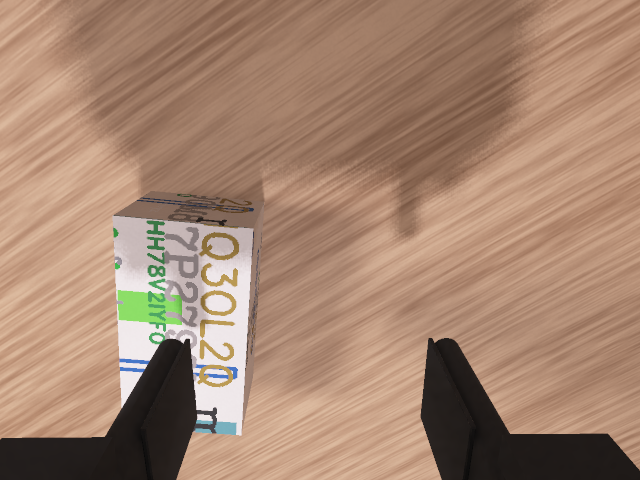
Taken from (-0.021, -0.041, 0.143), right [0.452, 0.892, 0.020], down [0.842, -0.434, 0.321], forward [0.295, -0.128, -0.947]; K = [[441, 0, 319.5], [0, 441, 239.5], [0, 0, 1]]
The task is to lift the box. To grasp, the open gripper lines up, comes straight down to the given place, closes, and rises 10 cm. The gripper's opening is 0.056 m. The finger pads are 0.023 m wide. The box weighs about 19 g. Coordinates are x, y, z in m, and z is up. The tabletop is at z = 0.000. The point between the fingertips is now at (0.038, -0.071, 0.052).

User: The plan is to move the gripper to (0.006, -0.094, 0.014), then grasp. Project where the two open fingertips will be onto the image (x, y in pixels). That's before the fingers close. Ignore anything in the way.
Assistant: (106, 255) and (287, 256)

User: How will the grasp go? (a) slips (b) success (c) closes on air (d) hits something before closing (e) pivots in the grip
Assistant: b
